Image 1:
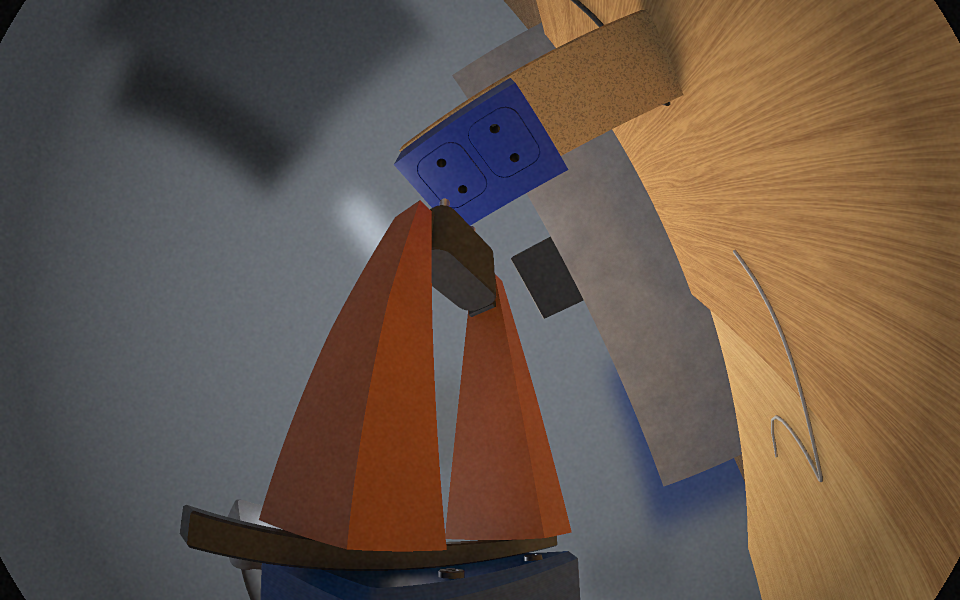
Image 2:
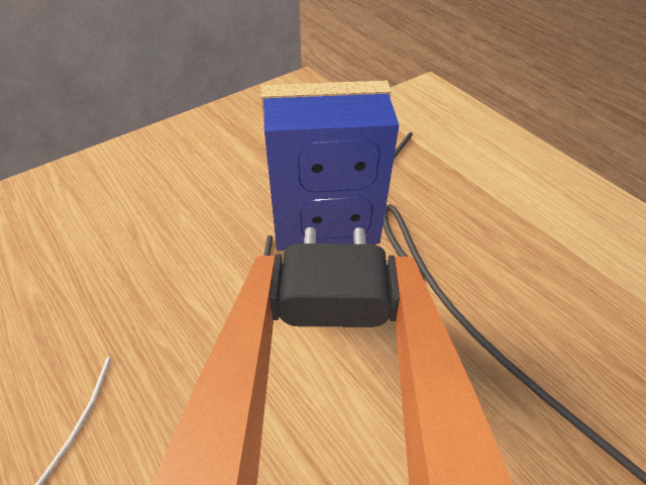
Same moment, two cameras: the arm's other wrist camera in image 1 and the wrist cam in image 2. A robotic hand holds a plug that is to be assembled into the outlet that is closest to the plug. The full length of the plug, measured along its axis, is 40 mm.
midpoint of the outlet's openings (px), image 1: (452, 176)
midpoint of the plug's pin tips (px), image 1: (458, 215)
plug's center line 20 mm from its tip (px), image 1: (456, 246)
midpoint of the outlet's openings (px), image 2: (338, 167)
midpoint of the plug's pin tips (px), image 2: (334, 230)
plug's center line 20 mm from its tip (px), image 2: (334, 268)
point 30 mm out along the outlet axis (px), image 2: (347, 216)
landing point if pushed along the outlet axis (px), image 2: (325, 169)
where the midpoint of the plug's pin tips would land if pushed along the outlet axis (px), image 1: (460, 183)
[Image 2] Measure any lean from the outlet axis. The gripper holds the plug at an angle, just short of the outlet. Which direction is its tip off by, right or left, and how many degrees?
Right, 6 degrees
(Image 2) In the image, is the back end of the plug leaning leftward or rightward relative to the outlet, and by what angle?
Leftward, 6°
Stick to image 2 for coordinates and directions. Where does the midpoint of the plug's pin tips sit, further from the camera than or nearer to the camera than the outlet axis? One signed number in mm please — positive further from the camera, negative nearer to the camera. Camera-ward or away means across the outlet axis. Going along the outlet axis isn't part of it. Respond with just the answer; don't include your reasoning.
0.2
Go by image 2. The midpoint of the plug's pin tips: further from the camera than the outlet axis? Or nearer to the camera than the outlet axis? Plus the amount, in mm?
0.2 mm further
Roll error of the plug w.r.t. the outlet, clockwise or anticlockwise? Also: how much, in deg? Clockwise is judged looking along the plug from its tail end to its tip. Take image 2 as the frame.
1° anticlockwise
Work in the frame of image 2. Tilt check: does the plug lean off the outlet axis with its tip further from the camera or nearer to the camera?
further
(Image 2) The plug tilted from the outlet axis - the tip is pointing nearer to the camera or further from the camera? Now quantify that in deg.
6° further
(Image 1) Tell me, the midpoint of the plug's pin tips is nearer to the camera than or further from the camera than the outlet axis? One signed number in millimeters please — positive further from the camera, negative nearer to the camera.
3.7
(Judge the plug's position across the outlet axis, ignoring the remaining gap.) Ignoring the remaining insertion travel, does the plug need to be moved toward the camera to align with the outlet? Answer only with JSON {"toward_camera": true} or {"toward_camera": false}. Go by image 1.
{"toward_camera": true}
